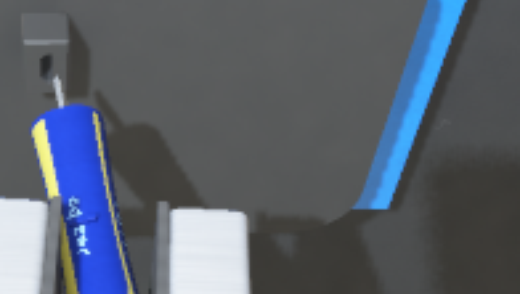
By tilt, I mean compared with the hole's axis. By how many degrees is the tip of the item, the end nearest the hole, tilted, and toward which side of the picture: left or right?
8° to the left
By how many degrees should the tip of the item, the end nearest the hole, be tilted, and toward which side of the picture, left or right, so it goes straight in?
8° to the right
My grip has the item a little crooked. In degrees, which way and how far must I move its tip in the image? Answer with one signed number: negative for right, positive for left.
-8°
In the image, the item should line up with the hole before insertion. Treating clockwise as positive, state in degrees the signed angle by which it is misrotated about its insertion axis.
-13°
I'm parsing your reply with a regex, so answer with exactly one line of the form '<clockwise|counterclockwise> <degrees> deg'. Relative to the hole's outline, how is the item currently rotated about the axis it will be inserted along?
counterclockwise 13 deg
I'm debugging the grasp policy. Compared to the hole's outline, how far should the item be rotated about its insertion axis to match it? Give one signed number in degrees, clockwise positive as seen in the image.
13°
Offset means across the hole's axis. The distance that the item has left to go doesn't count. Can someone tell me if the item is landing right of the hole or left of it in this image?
It's landing right of it.
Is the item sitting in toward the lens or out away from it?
in
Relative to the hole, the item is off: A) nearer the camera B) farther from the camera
A
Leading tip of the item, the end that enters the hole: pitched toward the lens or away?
Toward the lens
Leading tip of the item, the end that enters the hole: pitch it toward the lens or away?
Away
